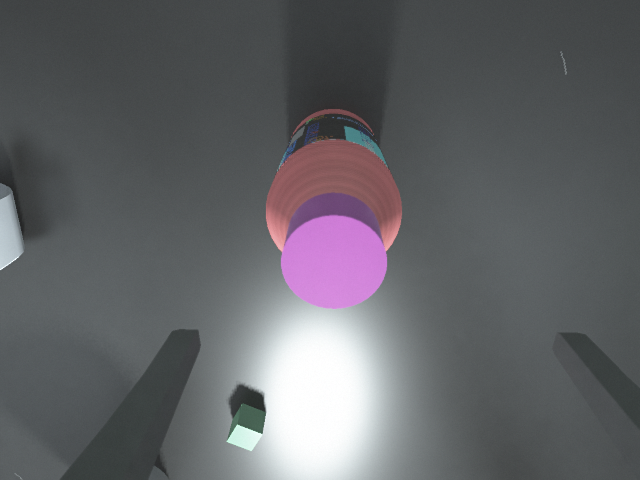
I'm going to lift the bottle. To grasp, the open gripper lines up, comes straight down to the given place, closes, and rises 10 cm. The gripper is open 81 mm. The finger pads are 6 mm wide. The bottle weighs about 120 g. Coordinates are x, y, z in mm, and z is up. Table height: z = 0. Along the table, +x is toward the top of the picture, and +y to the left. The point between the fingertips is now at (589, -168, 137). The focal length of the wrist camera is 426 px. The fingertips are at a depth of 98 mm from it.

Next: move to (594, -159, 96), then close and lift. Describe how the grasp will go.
It's held firmly, and lifts cleanly.
